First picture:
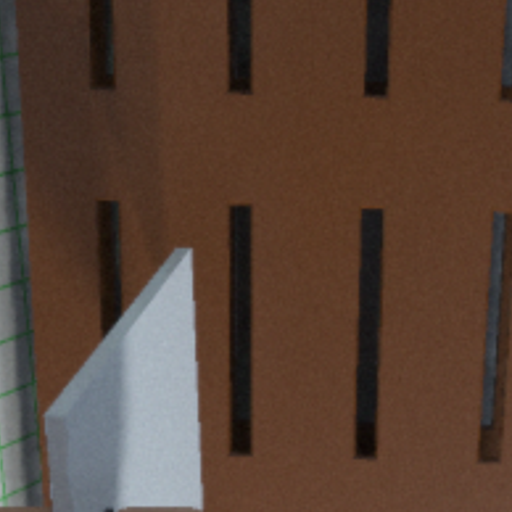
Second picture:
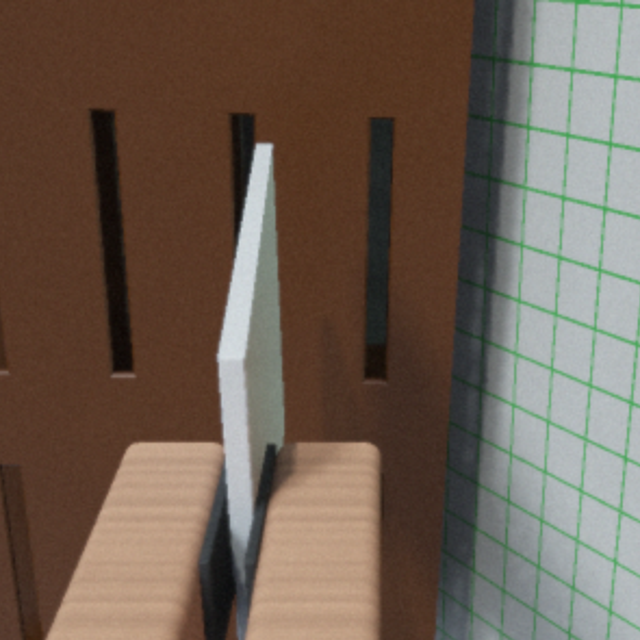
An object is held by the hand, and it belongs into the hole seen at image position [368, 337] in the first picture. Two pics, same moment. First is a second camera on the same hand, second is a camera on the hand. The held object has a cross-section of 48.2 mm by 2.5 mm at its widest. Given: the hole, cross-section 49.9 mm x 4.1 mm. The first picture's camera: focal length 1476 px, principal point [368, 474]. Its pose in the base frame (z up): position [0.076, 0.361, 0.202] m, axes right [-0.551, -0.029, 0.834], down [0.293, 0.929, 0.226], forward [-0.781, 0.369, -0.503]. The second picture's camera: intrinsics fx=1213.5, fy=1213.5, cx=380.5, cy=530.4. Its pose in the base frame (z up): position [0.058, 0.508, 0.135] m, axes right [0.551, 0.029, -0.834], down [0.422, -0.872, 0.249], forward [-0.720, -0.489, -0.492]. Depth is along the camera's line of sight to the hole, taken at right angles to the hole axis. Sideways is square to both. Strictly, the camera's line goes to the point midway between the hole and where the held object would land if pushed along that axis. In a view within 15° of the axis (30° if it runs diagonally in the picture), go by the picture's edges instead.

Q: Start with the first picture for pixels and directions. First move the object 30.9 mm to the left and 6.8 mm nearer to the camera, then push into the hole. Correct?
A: No. That move goes the wrong way. Swing the object's back end 3 deg to the right, pivoting on its tip. Move the object 30.9 mm to the right and 6.8 mm nearer to the camera. Then guide it straight in.
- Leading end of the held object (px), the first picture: [190, 382]
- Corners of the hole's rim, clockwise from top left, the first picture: [361, 208], [383, 209], [375, 457], [354, 457]
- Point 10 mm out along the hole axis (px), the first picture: [368, 352]
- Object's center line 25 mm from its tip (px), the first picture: [165, 428]
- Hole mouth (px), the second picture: [113, 250]
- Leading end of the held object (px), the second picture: [271, 290]
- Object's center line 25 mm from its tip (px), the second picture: [266, 345]
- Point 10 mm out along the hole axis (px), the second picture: [102, 266]
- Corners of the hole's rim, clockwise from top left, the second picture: [90, 111], [113, 112], [133, 375], [112, 374]
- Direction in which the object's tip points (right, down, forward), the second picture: [-0.05, -0.50, 0.87]
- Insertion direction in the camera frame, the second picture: [0.00, -0.49, 0.87]
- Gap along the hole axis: 25.9 mm
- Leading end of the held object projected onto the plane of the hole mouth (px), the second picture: [282, 246]
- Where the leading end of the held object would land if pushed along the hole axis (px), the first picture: [205, 340]
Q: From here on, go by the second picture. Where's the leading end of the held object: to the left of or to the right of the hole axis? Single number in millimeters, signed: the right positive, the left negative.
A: 27.6
